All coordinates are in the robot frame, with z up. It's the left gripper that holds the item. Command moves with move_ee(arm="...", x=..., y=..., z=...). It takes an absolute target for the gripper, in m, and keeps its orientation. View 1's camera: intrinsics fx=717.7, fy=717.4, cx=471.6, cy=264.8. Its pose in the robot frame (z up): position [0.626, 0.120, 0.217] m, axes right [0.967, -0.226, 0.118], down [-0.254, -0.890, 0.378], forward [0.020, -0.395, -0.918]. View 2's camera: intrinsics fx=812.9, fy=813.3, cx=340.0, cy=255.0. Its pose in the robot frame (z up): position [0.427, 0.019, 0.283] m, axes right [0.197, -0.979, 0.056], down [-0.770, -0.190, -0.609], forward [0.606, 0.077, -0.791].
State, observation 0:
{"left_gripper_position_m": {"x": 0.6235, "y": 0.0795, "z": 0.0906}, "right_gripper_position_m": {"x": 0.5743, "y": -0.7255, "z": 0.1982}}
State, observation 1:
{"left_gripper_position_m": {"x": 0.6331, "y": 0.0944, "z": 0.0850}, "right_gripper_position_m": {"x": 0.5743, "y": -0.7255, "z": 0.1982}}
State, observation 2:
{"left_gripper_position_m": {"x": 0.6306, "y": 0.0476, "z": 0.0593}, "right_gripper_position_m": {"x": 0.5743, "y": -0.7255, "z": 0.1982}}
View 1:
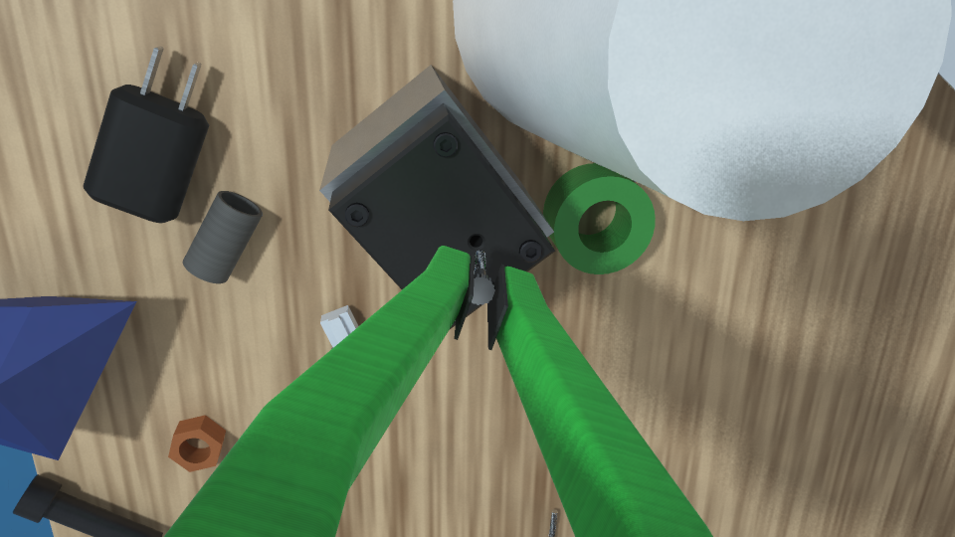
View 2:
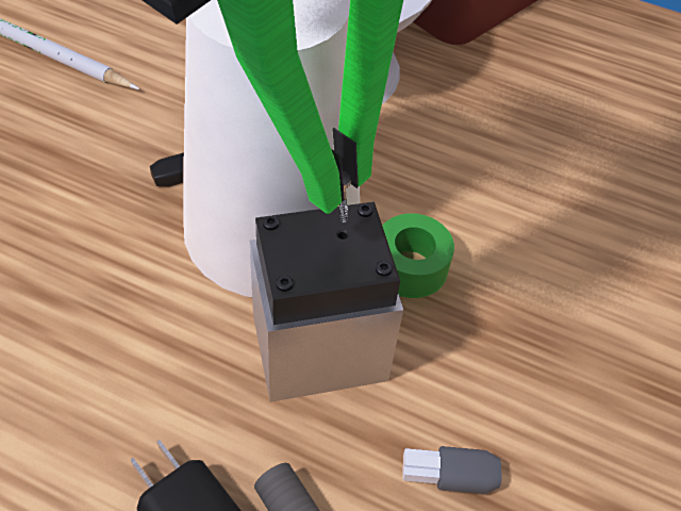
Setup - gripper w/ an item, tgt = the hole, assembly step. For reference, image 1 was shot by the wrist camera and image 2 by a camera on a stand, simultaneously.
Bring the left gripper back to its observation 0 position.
move_ee(arm="left", x=0.6235, y=0.0795, z=0.0906)
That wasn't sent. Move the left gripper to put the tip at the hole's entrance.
move_ee(arm="left", x=0.6308, y=0.0477, z=0.0498)
